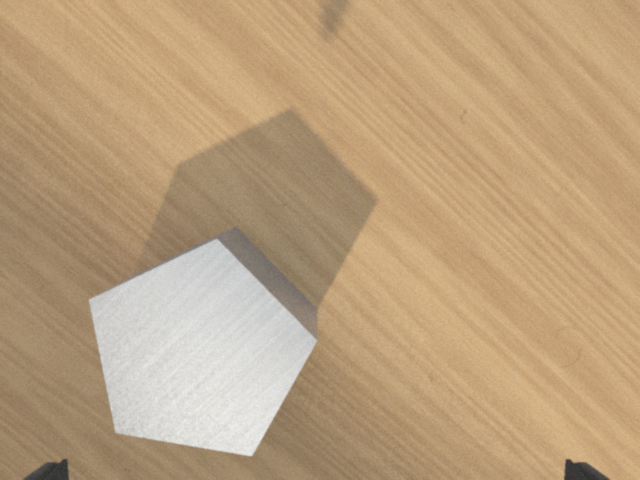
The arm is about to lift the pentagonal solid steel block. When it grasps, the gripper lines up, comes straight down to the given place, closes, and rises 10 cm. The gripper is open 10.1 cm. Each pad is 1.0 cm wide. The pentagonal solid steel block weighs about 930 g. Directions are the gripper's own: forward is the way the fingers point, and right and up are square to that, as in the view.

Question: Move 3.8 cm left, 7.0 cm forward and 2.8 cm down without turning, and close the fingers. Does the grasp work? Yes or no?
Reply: No

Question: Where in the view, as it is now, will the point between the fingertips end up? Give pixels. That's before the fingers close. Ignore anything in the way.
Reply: (211, 427)
